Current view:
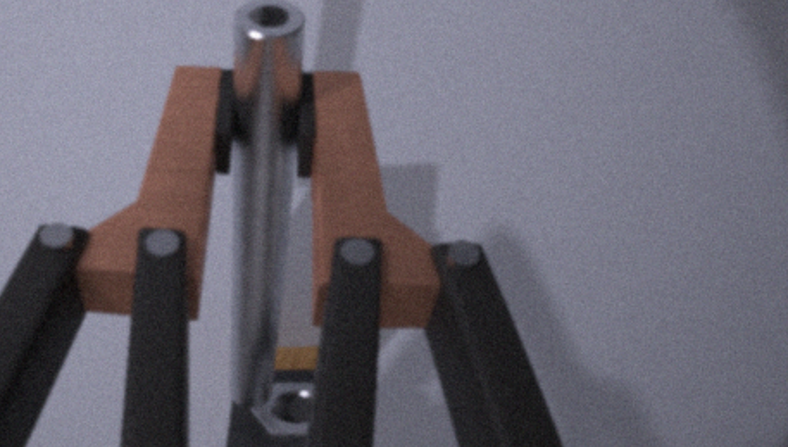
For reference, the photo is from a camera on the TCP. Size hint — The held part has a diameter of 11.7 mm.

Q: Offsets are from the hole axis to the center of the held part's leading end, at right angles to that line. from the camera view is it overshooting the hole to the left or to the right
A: to the left
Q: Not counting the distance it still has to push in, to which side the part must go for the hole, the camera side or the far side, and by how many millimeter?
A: To the camera side, 1.9 mm.
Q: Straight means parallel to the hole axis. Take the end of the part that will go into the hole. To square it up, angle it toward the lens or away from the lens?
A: Toward the lens
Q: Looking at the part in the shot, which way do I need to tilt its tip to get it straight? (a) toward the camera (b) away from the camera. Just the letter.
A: a
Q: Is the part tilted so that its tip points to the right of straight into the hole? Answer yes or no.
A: no
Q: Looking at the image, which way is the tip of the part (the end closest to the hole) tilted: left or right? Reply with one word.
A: left
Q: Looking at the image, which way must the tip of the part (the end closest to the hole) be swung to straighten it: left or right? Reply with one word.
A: right
